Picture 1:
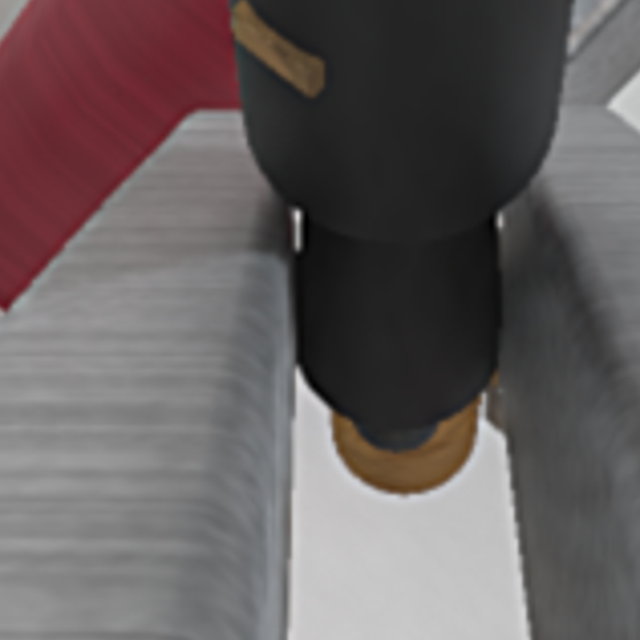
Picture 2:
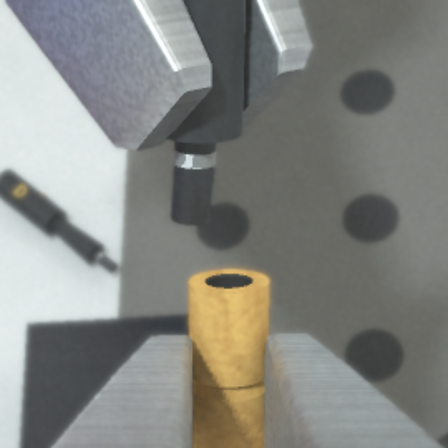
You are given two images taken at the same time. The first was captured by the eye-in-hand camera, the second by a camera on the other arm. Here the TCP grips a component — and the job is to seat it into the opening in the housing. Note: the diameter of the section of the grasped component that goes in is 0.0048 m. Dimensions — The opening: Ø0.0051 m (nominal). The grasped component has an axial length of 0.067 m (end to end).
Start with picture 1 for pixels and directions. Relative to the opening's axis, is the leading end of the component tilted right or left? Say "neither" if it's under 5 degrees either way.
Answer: neither
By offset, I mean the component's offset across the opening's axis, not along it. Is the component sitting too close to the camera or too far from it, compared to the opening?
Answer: Too close
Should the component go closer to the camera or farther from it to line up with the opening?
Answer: Farther
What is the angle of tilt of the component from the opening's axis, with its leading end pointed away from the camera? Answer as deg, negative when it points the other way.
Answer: -6
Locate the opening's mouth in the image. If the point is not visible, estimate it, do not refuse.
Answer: [407, 315]
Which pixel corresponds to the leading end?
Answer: [396, 411]
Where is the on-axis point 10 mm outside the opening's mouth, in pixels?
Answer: [408, 256]
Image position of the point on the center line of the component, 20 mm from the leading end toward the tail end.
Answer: [397, 248]
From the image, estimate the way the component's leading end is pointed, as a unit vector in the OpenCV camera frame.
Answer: [0.13, 0.38, 0.92]
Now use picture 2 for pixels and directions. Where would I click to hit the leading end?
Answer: [190, 219]
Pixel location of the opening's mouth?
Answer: [228, 280]
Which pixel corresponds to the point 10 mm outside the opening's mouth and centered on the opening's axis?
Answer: [229, 194]
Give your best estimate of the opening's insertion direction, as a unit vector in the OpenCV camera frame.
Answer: [0.06, 0.90, 0.43]
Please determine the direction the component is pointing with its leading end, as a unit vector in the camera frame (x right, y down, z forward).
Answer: [-0.01, 0.86, 0.50]
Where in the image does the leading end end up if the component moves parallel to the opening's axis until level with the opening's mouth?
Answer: [190, 267]
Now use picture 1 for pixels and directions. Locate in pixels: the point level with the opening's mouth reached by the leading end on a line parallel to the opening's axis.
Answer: [395, 440]
